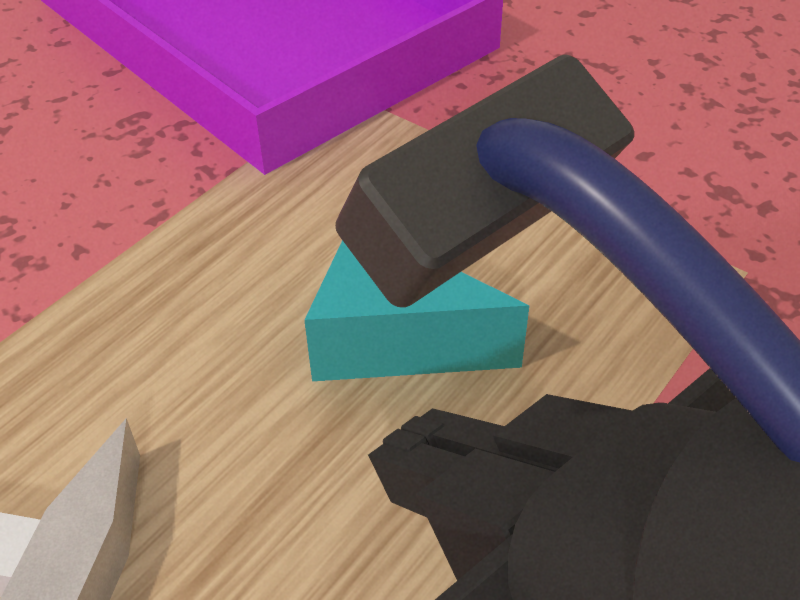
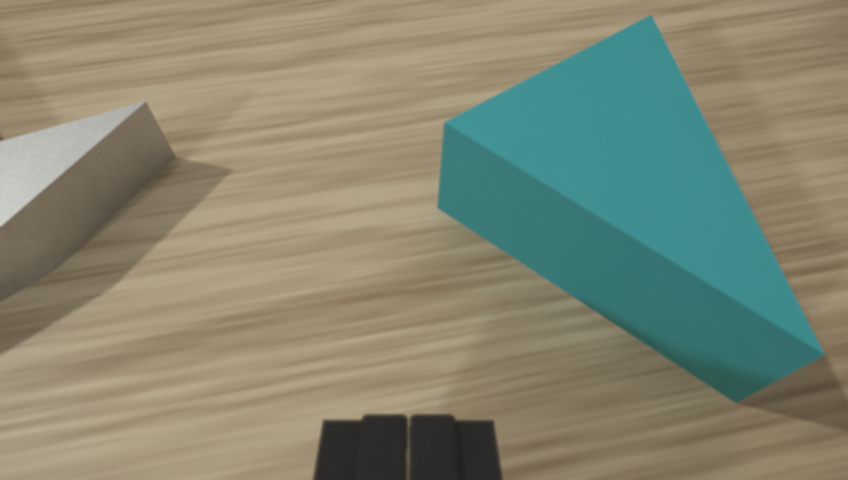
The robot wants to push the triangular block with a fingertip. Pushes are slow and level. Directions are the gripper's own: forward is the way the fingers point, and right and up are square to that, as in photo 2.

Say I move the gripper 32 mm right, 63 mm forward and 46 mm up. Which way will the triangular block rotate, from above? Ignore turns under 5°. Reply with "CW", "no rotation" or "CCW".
CW
